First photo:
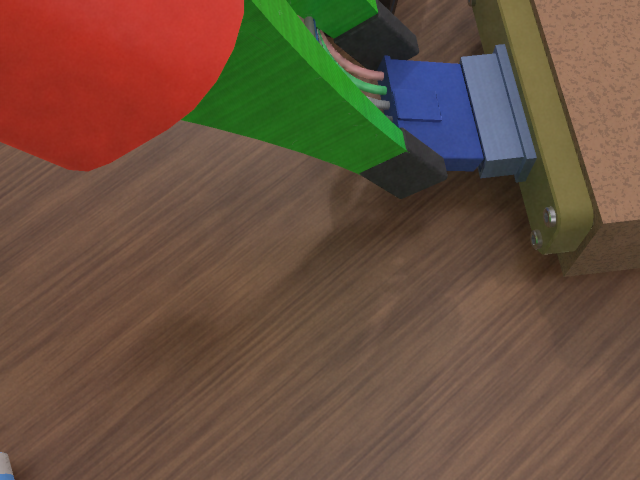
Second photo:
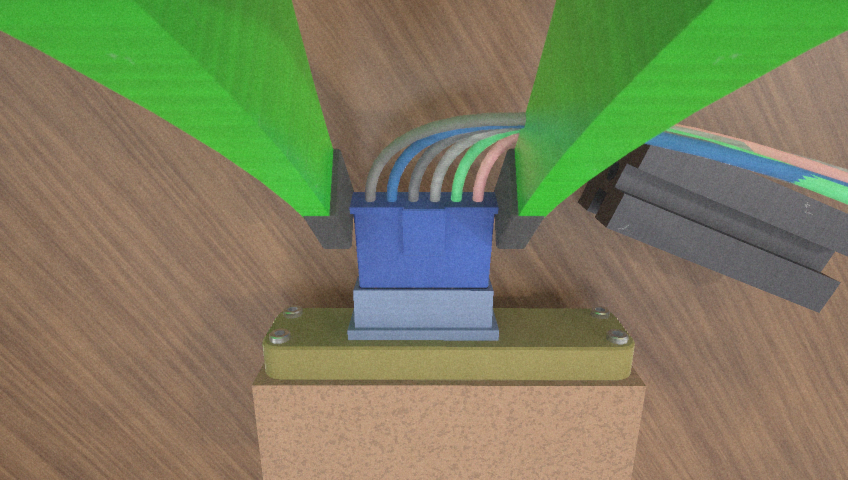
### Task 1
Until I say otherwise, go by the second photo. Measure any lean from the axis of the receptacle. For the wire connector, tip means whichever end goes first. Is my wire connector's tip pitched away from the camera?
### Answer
Yes.

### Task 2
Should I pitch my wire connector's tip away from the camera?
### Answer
No.
